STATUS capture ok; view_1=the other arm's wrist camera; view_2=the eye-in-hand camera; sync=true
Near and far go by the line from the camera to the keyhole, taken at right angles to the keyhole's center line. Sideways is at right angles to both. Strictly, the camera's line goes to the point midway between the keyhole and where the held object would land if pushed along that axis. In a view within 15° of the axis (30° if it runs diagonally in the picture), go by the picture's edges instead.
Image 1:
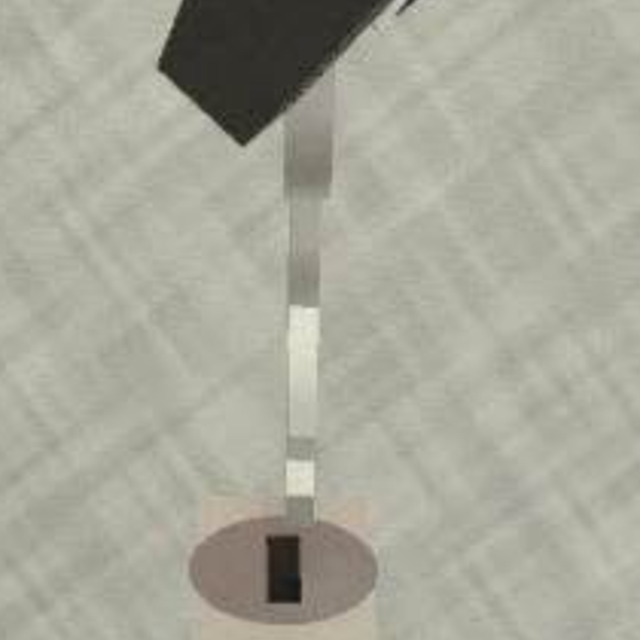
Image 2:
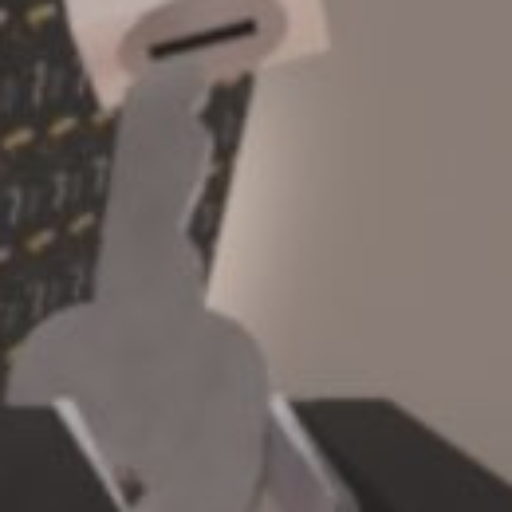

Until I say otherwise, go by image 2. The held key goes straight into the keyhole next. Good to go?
Not yet. Tilt the held key's tail end 16° right, pivoting on its tip. Move the held key 2.2 mm right and 1.1 mm to the far side. Then push it straight in.
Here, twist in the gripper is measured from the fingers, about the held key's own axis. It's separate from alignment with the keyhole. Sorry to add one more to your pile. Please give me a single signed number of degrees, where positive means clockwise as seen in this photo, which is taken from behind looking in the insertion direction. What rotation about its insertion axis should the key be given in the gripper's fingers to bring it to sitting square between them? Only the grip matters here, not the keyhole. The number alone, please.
25
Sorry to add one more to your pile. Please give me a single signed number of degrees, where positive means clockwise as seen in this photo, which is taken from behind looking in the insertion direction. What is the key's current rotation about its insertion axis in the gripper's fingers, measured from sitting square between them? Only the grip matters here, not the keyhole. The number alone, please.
-25
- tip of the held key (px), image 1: (298,522)
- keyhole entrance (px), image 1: (283,568)
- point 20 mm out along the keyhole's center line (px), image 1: (287,333)
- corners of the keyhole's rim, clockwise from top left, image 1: (265,534), (299,534), (301,604), (266,604)
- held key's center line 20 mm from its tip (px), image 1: (304,257)
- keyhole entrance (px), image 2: (202,39)
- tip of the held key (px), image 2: (180,64)
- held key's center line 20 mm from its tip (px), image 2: (154,264)
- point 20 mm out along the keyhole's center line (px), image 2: (247,229)
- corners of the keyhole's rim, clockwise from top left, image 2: (146,46), (254,16), (258,33), (151,62)
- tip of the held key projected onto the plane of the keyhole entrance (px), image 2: (175,39)
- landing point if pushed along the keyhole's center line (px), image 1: (298,552)
